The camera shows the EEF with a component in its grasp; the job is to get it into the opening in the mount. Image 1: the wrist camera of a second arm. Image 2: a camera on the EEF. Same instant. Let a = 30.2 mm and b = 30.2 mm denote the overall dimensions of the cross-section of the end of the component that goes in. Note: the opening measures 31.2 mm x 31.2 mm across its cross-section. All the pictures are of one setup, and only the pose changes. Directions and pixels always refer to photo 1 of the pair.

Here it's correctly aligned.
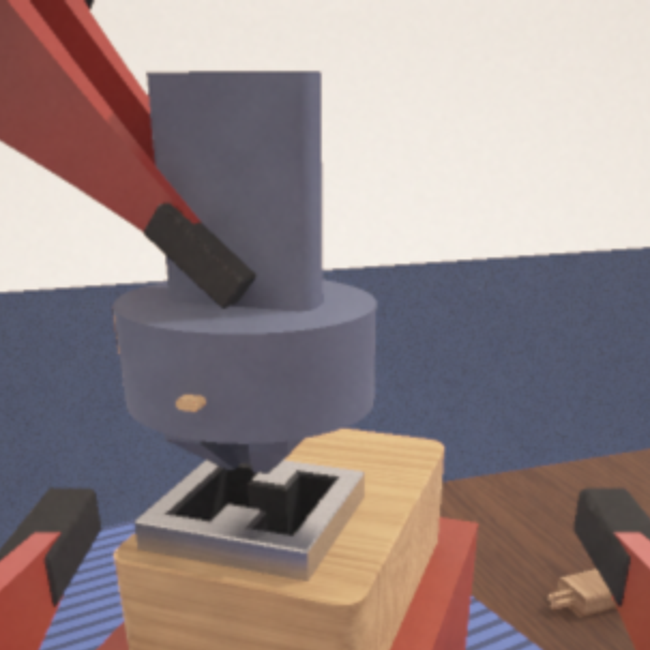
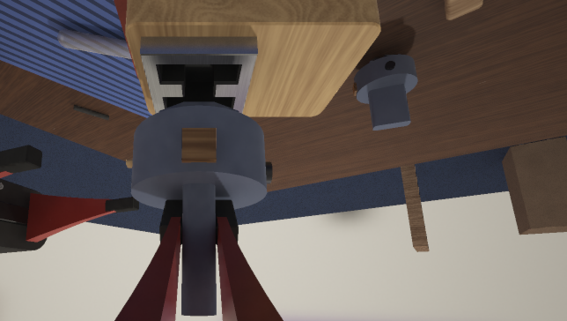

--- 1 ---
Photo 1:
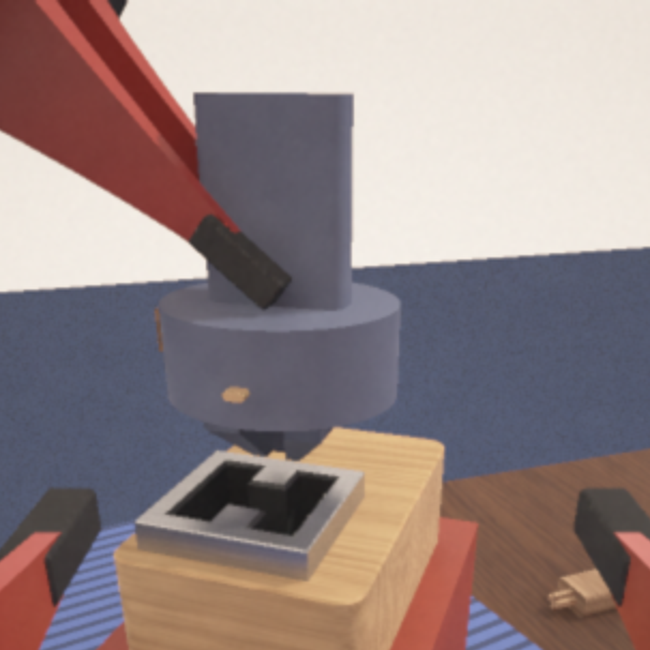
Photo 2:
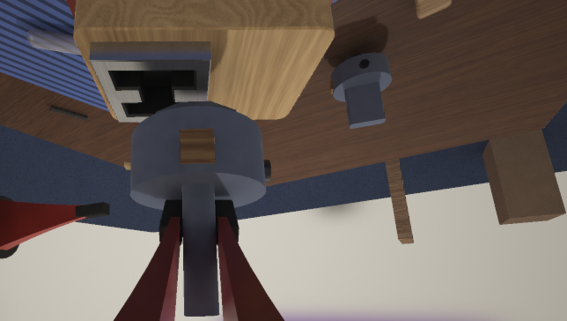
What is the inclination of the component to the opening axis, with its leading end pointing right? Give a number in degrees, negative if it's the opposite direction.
0
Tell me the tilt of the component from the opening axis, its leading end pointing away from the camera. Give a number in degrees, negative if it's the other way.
0
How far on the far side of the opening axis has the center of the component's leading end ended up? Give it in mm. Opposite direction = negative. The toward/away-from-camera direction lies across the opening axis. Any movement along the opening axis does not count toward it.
14.4
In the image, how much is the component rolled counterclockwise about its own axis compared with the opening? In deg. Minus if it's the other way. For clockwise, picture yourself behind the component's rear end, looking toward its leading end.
1
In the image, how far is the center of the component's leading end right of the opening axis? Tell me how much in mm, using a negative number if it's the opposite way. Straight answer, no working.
7.8
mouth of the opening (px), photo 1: (256, 494)
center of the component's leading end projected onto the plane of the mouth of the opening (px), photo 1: (285, 468)
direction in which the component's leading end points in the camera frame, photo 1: [0.00, 0.88, 0.48]

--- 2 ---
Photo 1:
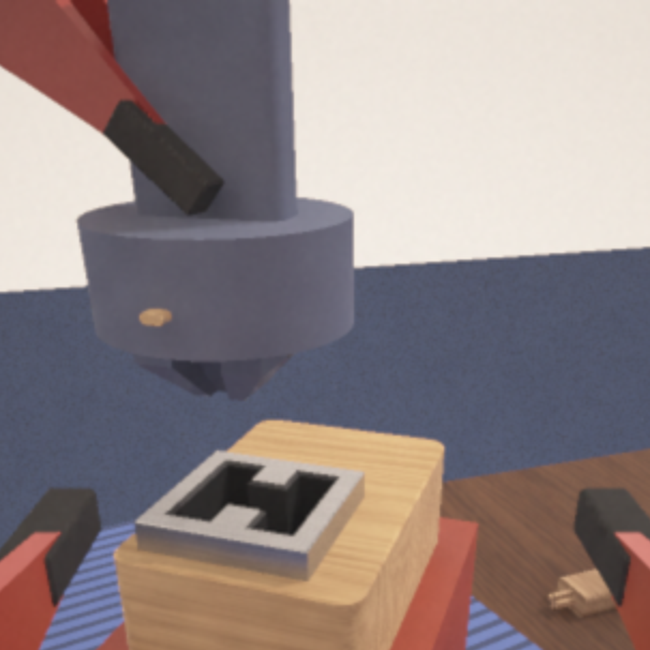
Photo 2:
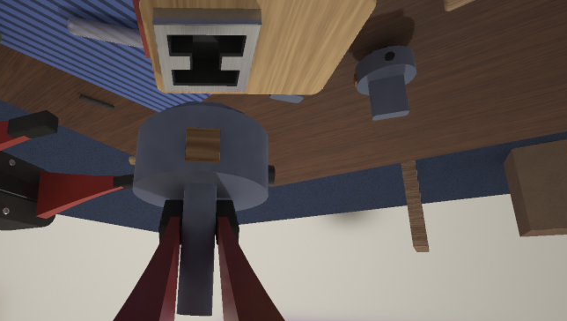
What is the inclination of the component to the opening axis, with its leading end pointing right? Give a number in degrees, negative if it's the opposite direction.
1
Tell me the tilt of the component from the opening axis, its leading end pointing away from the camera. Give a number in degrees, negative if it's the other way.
2
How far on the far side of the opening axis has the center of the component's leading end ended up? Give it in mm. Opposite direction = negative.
1.6
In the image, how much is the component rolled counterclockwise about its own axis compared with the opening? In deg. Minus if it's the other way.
-1
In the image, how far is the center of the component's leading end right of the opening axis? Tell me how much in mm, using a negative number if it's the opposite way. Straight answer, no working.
-4.4
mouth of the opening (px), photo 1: (256, 494)
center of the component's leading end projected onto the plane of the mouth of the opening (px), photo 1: (238, 492)
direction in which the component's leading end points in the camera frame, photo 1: [0.01, 0.86, 0.51]

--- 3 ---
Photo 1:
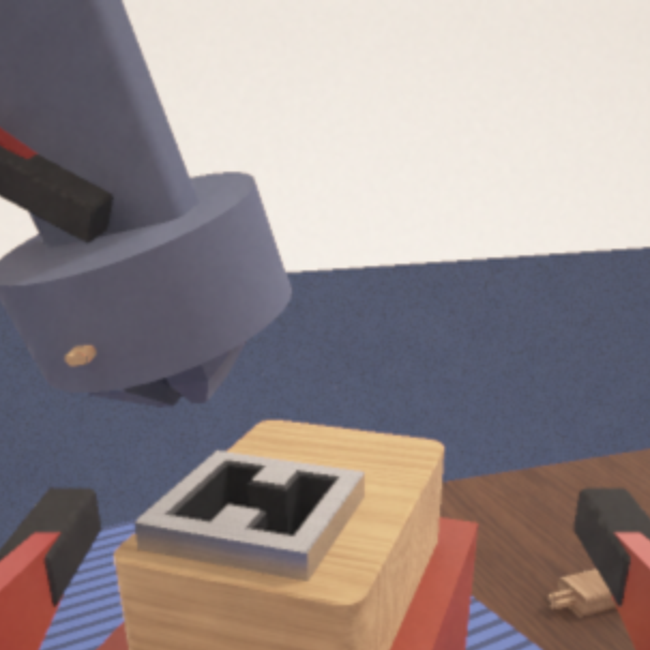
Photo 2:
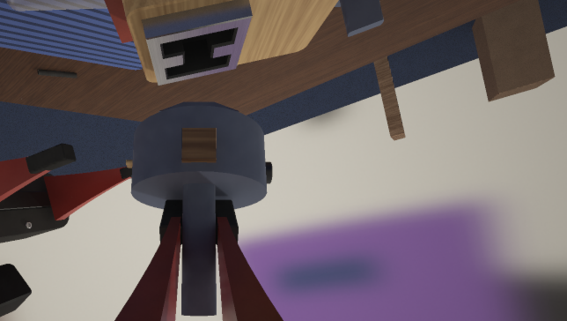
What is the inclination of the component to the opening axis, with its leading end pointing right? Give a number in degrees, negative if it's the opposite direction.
17
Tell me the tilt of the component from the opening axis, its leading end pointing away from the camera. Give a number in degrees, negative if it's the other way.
6
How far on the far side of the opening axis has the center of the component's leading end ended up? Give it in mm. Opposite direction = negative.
-0.7
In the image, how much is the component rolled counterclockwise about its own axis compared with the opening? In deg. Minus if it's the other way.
0
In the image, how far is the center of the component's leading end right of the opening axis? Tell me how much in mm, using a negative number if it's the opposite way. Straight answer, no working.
-12.7
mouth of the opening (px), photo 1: (256, 494)
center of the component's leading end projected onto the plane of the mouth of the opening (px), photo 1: (204, 499)
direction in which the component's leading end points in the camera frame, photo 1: [0.28, 0.76, 0.58]
